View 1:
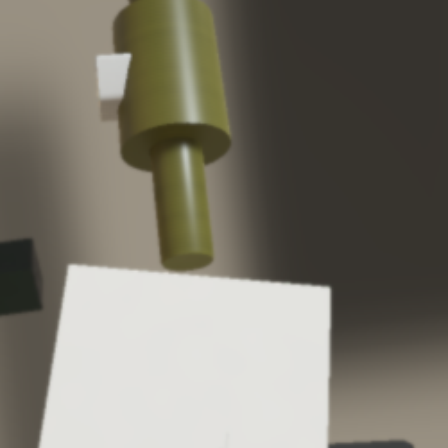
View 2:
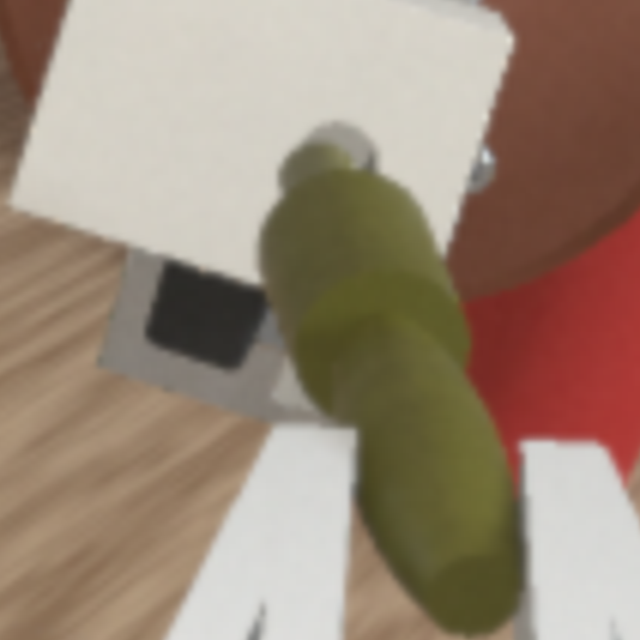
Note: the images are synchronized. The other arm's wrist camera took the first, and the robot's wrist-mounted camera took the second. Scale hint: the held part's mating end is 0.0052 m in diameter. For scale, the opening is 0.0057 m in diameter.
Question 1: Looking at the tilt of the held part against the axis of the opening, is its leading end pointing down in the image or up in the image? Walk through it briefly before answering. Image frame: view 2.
Leading end at [316, 175]
50 mm back along its center line: [461, 562]
If it were straight, that would be at [318, 335]
The difference has a component of 238.3 px down in the image
At about 19.59 px/mm, that's 238.3 / 19.59 = 12.2 mm
Its rear end leans asin(12.2 / 50) = 14° that way, so its leading end points up in the image
Answer: Up
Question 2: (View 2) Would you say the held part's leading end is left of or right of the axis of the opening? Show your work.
Leading end at [316, 175], opening at [336, 163]
Gap along the axis ≈ 7.5 mm
Pushed straight in, it lands at [316, 158]
Its miss has a component of 20.1 px left
Scale that way ≈ 14.71 px/mm
Offset = 20.1 / 14.71 = 1.4 mm
Answer: Left
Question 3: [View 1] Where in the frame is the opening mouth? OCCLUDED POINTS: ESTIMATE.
[182, 324]
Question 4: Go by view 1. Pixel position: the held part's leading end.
[187, 262]
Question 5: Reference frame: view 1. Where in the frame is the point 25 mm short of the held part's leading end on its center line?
[163, 31]
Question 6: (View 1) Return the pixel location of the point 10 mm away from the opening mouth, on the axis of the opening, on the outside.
[191, 232]
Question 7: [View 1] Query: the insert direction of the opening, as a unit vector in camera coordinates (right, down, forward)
[-0.11, 0.89, -0.44]
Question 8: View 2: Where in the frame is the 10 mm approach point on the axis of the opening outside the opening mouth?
[337, 187]
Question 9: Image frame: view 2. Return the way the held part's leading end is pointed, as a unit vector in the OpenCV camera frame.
[-0.19, -0.28, 0.94]
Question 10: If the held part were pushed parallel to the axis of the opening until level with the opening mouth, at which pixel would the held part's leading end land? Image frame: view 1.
[181, 332]
